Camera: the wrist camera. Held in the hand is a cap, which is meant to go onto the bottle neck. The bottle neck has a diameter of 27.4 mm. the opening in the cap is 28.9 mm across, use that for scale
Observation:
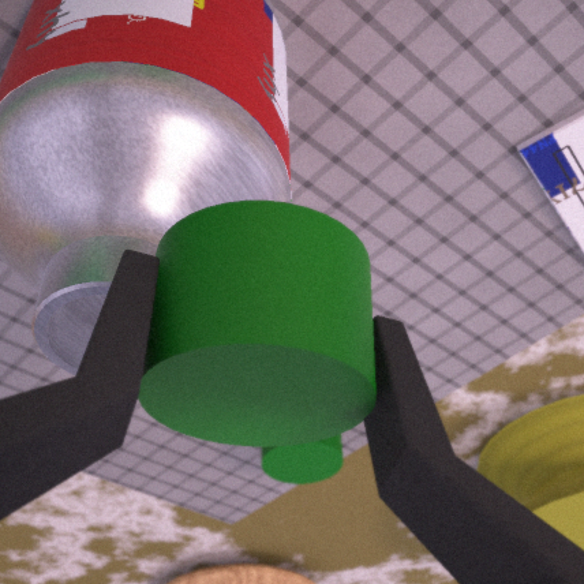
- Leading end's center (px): (264, 267)
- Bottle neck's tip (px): (115, 339)
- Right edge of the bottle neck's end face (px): (193, 345)
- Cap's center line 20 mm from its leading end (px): (258, 387)
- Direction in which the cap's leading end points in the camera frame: [-0.01, -0.85, 0.53]
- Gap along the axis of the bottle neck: 4 mm
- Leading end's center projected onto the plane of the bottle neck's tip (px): (264, 250)

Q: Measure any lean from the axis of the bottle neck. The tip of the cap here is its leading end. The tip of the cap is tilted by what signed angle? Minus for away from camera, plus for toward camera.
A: +10°

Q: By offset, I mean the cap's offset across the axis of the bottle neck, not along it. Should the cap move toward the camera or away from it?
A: away

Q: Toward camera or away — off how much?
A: 24 mm toward the camera.

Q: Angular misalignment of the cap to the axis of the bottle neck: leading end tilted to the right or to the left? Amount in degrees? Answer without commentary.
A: Right, 1°

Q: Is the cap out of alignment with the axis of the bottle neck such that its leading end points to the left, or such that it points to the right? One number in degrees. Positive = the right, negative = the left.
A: 1
